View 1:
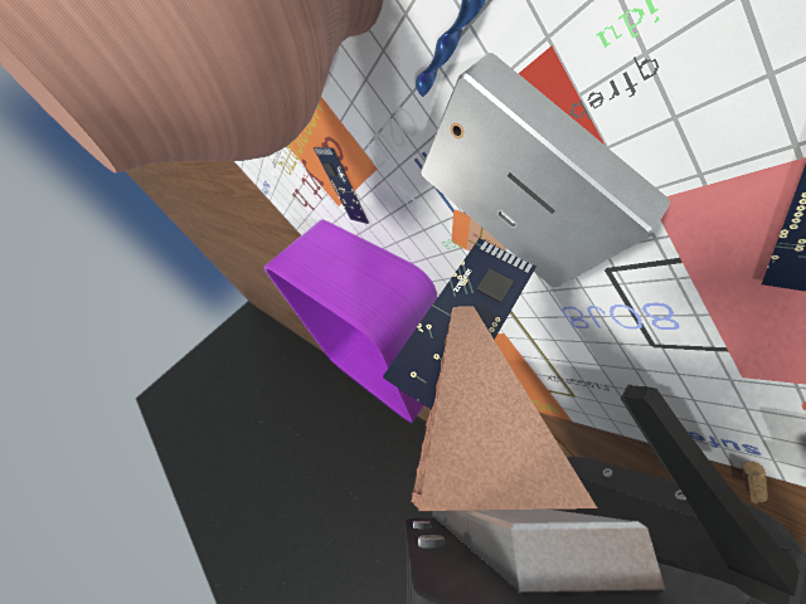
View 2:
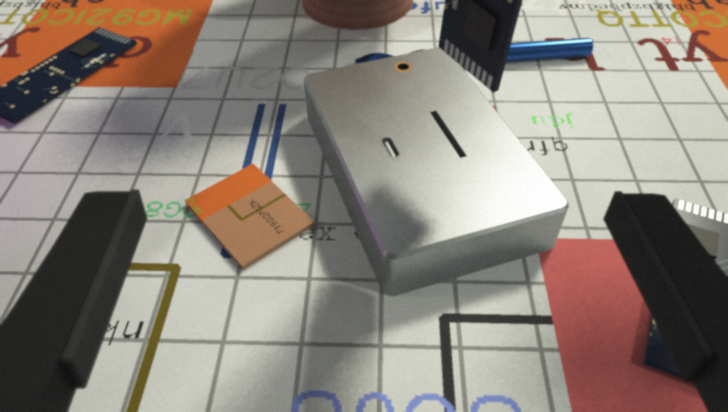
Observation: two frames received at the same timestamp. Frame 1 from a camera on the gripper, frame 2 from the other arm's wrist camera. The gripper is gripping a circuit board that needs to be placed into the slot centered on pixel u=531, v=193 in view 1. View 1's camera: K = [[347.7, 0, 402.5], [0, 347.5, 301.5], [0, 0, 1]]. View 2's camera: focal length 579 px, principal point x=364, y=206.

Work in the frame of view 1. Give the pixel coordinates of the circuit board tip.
x=506, y=252
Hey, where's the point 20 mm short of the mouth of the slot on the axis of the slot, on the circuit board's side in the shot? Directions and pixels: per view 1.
x=502, y=226
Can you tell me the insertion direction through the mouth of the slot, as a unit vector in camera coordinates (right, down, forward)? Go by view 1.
[0.63, -0.69, 0.37]
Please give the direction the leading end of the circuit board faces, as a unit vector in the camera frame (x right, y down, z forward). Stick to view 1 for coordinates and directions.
[0.55, -0.74, 0.38]
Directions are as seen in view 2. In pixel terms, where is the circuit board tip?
x=467, y=68
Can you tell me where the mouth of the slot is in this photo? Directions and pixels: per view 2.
x=447, y=133
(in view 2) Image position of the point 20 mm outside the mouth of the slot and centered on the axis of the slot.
x=454, y=75
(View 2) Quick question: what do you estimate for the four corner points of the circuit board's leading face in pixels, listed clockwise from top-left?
x=438, y=47, x=442, y=45, x=498, y=91, x=493, y=93
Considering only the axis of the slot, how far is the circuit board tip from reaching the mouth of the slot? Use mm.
26.6 mm
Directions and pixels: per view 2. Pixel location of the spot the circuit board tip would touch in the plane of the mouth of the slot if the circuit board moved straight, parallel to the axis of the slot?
x=456, y=148
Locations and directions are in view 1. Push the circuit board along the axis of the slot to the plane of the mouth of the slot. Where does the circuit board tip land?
x=544, y=206
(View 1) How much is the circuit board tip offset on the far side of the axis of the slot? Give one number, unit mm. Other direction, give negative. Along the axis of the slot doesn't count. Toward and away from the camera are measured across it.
1.0
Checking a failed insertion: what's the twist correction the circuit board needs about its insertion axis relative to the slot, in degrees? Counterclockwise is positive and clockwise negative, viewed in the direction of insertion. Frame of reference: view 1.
-15.8°
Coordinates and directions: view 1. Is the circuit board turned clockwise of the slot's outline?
No.
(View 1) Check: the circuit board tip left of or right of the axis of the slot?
right
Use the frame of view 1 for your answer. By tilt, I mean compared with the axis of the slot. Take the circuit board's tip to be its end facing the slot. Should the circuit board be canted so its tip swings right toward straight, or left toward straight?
Right
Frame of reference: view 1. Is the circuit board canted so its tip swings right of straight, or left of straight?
Left
